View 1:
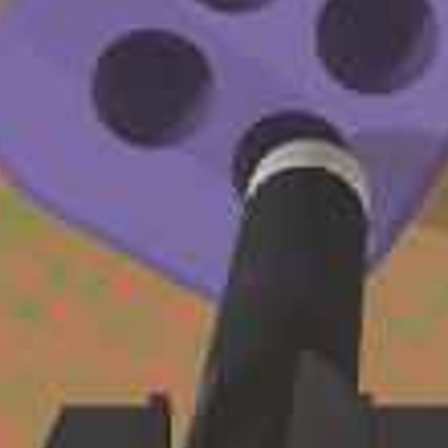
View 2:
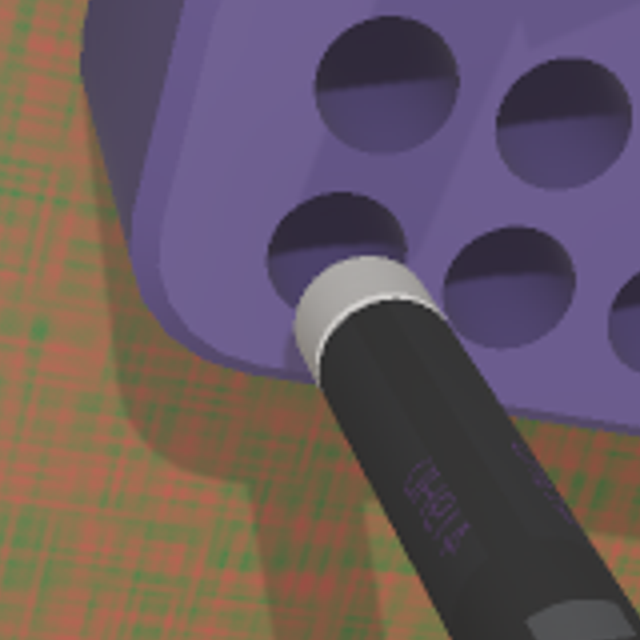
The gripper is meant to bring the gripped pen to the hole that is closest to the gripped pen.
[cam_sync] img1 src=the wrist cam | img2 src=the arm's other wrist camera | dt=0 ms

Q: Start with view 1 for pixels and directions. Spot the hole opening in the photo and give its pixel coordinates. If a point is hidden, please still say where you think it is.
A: (292, 169)
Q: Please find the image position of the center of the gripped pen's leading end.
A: (309, 196)
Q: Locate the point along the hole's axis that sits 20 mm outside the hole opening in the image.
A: (295, 245)
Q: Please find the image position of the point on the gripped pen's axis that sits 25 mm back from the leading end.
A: (296, 283)
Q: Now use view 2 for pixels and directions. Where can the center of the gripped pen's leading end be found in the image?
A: (360, 316)
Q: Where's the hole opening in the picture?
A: (337, 257)
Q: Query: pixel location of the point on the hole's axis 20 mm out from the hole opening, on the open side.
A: (388, 381)
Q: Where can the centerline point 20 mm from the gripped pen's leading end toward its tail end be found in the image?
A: (426, 428)
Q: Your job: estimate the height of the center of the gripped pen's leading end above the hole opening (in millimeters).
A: 8
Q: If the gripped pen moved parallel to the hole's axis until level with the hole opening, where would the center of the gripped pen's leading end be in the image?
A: (342, 272)
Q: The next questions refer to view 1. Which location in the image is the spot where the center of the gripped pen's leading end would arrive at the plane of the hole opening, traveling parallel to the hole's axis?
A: (307, 169)
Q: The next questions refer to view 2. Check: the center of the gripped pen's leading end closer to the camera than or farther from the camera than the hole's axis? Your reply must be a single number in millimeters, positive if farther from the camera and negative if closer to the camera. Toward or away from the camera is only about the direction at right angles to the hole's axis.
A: 1
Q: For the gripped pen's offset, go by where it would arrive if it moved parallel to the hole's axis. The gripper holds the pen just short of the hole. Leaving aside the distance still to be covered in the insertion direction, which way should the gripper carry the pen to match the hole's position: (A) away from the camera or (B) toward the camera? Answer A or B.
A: B
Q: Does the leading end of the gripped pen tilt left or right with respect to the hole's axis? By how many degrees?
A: 4° left
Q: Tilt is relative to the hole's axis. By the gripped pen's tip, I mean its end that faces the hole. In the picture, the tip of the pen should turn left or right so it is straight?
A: right
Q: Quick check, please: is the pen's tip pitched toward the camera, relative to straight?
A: No
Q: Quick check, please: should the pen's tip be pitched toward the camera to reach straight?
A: Yes
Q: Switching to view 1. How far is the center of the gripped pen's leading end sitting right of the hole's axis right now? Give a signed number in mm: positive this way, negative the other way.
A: 1
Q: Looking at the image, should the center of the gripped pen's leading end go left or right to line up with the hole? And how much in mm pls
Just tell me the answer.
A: 1 mm left
